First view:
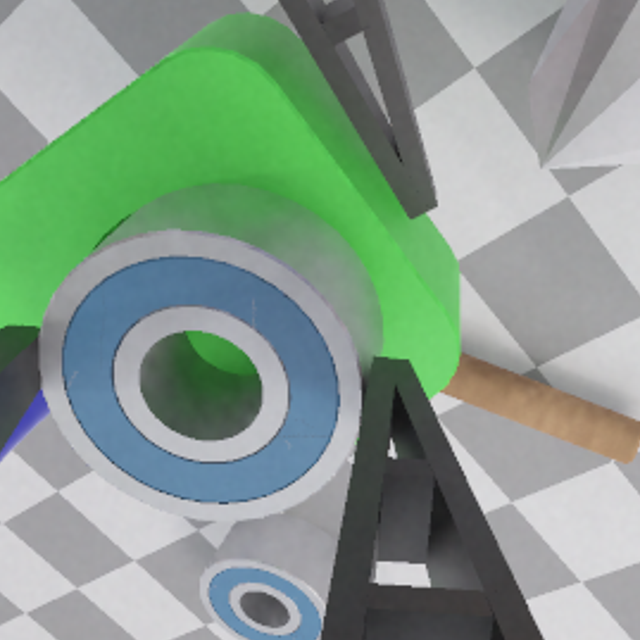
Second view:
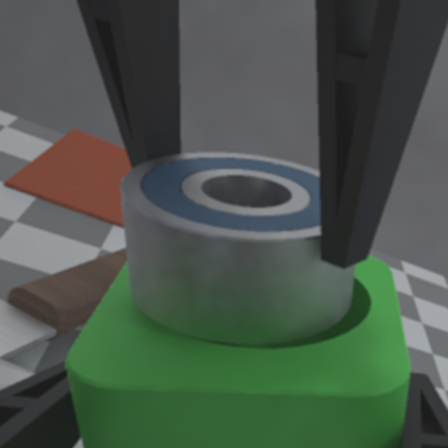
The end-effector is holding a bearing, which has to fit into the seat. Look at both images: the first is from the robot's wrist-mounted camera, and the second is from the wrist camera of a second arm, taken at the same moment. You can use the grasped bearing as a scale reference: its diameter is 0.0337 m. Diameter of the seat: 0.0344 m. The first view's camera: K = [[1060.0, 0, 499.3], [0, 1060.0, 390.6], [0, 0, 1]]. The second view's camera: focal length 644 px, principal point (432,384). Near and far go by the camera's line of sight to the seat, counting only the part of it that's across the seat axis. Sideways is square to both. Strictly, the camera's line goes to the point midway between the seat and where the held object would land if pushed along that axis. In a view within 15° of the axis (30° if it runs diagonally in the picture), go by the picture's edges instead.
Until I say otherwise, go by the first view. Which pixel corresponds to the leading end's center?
(239,325)

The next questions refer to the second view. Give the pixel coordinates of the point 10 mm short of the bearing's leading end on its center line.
(246,227)

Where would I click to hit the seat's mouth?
(265,294)

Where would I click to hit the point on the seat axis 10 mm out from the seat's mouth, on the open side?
(264,235)

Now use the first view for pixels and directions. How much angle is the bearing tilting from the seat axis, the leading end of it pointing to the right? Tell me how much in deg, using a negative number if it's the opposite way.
3

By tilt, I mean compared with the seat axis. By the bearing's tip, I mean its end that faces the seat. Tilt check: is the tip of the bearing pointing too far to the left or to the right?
right

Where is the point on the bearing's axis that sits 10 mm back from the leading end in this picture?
(215,363)

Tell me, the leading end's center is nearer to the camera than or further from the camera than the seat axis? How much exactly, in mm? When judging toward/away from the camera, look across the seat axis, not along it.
2.7 mm nearer

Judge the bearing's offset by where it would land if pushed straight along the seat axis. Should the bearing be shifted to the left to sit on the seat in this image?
Yes

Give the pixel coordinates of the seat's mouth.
(223,335)

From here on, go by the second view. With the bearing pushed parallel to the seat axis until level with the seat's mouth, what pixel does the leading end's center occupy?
(246,294)

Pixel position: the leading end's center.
(245,286)

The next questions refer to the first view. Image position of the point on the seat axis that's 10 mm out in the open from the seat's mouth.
(205,374)

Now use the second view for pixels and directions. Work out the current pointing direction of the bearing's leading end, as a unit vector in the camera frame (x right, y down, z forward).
[-0.18, 0.80, 0.57]

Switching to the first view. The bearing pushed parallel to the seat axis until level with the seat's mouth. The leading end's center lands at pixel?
(241,320)
